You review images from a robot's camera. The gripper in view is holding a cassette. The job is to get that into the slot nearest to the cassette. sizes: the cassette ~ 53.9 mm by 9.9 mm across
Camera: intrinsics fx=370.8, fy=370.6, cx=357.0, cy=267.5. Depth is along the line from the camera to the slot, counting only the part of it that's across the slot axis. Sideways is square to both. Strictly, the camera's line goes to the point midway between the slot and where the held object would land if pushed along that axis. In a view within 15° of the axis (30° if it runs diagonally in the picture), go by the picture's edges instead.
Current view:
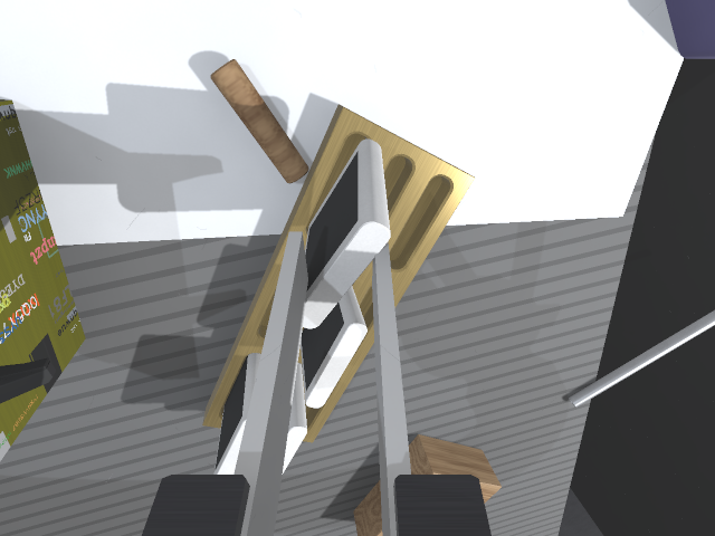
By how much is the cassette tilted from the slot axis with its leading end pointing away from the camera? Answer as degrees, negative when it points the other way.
-8

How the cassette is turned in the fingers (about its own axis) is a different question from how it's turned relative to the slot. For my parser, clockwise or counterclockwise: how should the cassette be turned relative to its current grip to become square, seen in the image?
counterclockwise

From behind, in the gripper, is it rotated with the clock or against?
with

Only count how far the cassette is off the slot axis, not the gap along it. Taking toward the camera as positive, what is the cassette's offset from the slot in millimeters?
3.9 mm

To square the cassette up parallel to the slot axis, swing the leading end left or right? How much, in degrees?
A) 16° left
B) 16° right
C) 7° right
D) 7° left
A

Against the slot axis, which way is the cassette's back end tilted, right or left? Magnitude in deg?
16° left

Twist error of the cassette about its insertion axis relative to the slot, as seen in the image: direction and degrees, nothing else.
clockwise 2°

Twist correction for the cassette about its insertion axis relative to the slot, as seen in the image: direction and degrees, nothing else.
counterclockwise 2°

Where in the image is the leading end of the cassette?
(342,191)

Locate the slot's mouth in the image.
(337,190)

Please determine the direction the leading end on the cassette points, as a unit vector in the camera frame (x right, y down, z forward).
[0.00, -0.67, 0.74]

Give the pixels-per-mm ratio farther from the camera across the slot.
2.0

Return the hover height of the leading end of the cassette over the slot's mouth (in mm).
15.8

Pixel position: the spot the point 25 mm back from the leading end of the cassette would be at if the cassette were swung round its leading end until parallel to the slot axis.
(352,210)
